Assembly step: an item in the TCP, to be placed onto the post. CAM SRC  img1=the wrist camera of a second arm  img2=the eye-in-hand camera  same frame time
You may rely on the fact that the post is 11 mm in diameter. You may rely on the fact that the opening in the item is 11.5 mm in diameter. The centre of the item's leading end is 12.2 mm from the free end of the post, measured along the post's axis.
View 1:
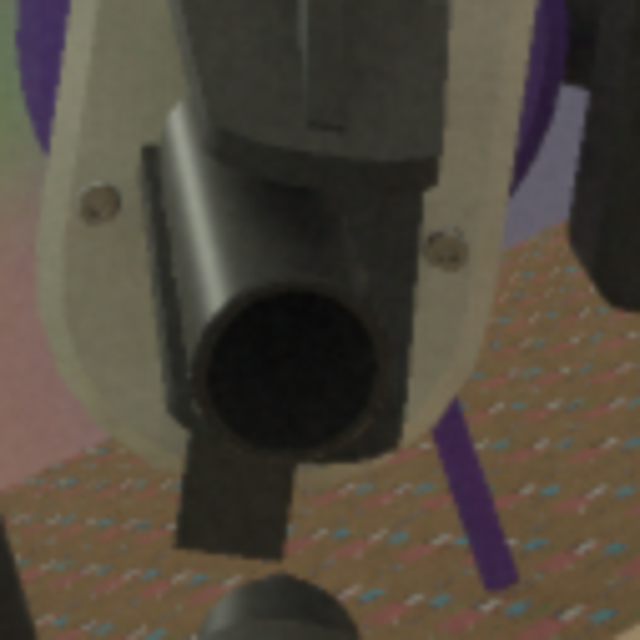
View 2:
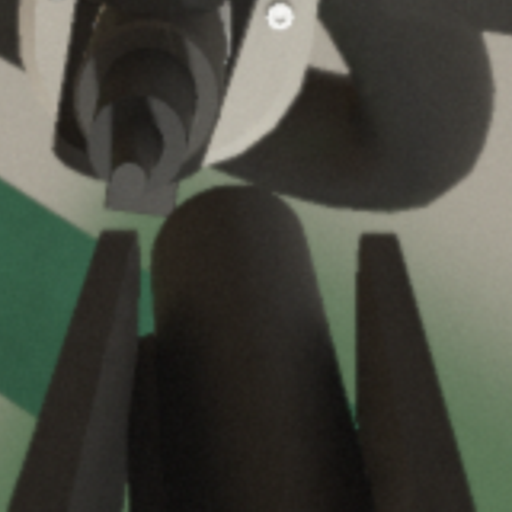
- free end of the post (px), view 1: (280, 599)
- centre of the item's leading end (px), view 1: (292, 371)
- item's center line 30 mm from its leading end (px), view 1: (247, 195)
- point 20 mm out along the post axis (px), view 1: (284, 475)
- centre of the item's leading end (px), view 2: (228, 255)
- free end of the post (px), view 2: (128, 181)
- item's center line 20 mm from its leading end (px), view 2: (258, 439)
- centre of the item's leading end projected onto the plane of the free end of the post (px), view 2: (232, 190)
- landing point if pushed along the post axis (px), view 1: (291, 437)
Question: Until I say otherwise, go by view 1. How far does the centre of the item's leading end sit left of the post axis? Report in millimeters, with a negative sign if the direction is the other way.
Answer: -0.4
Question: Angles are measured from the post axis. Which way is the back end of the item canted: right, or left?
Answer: It's canted left.
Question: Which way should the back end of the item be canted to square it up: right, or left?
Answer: It should be canted right.
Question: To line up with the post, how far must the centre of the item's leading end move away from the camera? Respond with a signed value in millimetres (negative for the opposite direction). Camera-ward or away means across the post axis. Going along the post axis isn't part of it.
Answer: 9.8
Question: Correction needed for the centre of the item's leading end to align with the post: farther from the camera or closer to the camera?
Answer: farther
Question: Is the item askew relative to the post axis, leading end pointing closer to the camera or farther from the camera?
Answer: farther
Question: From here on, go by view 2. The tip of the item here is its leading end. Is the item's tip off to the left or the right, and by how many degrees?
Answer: The left, 9°
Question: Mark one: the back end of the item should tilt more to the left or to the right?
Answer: left
